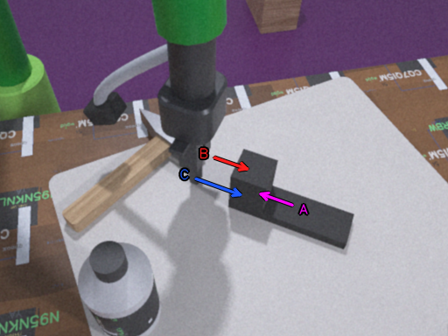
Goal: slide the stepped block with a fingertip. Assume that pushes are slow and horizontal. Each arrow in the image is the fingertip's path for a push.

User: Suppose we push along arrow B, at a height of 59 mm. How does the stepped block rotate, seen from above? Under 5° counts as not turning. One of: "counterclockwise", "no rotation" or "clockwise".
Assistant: no rotation
